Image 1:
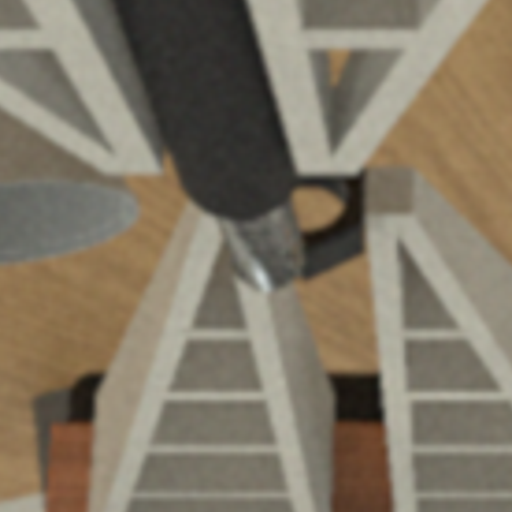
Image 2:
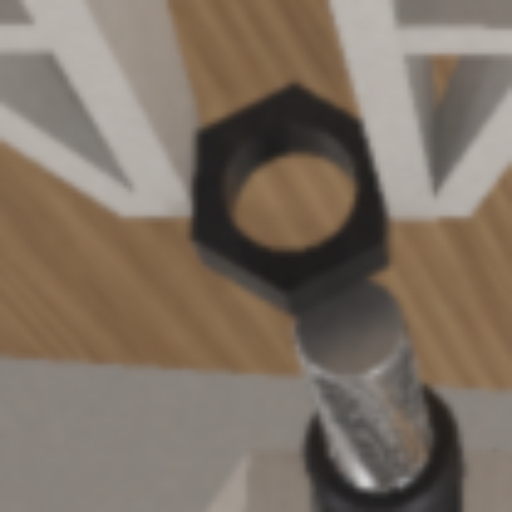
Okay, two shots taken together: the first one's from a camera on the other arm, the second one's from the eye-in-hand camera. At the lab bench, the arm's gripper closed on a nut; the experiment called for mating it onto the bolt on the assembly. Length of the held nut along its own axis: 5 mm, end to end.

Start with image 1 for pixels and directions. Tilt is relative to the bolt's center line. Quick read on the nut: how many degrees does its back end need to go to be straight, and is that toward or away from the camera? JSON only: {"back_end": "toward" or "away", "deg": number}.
{"back_end": "away", "deg": 5.7}
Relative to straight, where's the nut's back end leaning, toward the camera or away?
It's leaning toward the camera.
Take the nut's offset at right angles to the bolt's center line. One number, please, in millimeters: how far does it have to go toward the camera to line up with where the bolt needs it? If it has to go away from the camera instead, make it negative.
+5.0 mm
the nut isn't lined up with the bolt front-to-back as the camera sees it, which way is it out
back, away from the camera
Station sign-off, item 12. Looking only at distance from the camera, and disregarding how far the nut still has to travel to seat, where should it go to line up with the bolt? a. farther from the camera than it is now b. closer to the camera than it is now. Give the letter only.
b
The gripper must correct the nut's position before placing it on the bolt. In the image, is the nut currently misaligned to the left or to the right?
To the right
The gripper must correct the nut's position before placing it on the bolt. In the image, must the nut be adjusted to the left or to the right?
To the left
